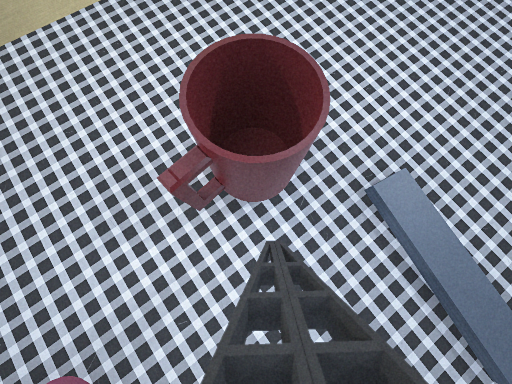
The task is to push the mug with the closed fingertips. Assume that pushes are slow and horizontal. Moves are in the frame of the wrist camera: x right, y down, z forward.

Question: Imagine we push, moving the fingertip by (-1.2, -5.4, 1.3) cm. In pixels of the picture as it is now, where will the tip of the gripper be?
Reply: (253, 154)

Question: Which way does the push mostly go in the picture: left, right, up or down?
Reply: up

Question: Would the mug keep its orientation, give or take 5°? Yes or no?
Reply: Yes
